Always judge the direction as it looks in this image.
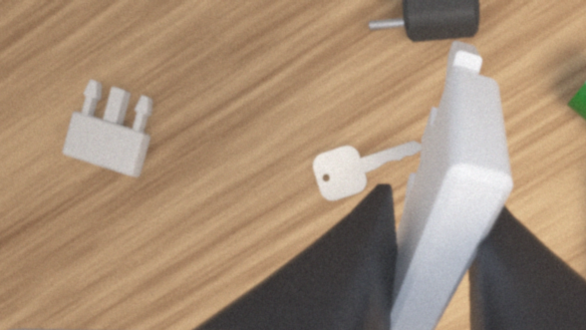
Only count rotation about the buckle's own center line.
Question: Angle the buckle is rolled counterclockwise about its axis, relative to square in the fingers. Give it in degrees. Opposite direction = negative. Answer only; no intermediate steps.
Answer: -16.9
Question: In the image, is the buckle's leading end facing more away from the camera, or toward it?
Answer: Away
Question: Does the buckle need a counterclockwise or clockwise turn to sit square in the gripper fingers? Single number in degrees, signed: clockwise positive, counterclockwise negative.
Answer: -16.9
